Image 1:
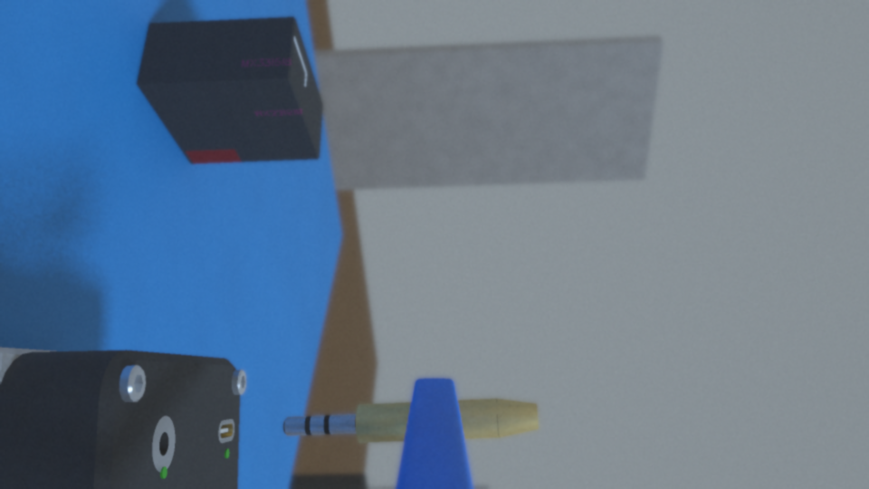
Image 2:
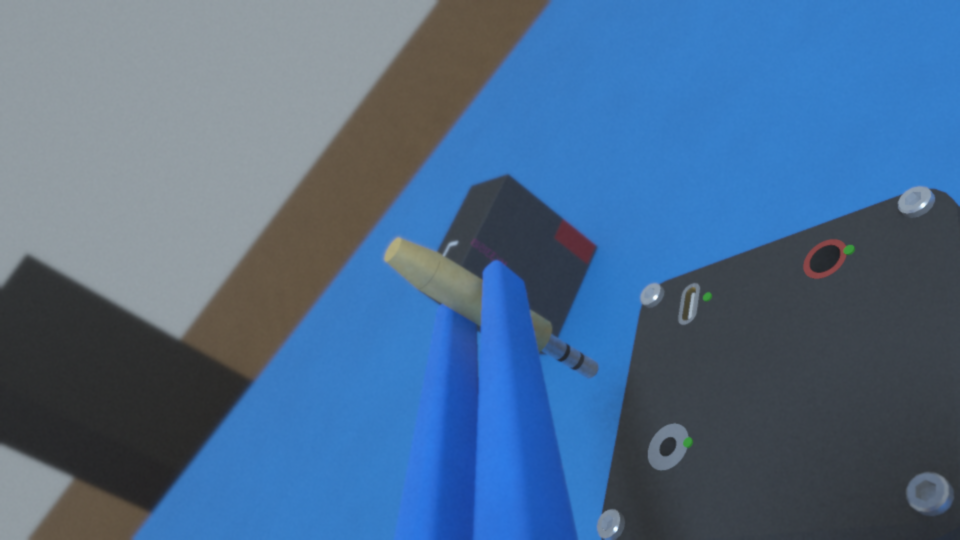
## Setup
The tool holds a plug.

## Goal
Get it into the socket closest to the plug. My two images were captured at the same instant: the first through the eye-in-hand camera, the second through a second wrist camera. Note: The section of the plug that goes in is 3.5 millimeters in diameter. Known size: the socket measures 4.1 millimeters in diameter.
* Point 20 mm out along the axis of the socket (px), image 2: (596, 397)
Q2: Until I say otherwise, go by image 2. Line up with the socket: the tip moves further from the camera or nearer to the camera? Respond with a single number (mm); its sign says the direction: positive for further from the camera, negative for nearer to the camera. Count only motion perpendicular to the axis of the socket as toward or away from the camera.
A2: -5
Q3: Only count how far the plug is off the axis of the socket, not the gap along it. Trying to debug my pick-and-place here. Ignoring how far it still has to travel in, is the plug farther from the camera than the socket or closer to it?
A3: Farther
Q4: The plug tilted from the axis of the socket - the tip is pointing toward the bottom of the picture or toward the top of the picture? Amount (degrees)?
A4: Up, 4°
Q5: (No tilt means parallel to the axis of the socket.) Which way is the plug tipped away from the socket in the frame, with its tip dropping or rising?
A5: rising
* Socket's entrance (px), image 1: (163, 443)
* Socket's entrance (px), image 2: (667, 446)
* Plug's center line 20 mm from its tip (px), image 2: (513, 322)
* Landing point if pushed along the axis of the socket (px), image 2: (662, 420)
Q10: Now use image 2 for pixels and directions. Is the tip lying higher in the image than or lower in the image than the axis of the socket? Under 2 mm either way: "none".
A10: Higher
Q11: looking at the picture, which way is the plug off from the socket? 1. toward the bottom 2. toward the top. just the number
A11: 2
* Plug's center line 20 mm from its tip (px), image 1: (392, 422)
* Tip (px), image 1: (285, 426)
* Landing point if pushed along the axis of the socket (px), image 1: (177, 428)
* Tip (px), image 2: (593, 371)
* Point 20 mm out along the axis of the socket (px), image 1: (275, 442)
